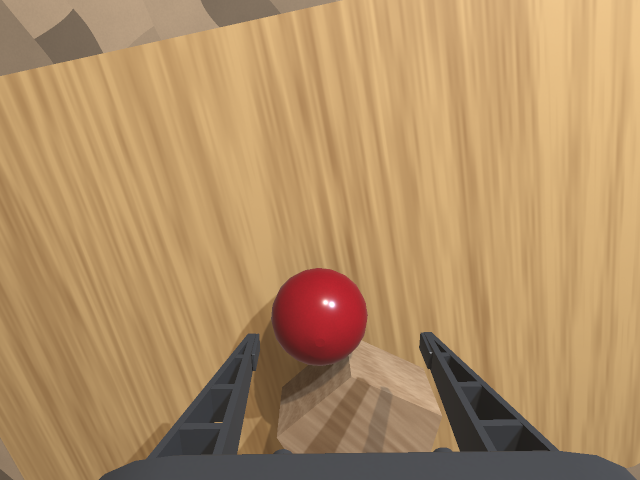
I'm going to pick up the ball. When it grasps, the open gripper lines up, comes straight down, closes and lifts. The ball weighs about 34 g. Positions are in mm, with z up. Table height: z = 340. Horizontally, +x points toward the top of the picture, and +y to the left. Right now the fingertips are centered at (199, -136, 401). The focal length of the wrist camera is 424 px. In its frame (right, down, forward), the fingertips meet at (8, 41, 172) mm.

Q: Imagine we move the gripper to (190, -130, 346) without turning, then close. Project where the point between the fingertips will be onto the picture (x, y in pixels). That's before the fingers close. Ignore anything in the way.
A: (322, 298)

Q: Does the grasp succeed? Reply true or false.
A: true

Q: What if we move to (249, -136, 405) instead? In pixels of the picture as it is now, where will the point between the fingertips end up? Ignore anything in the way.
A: (342, 226)

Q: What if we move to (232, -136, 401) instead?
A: (341, 266)

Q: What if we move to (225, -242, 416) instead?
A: (639, 297)

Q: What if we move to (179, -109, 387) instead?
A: (276, 362)
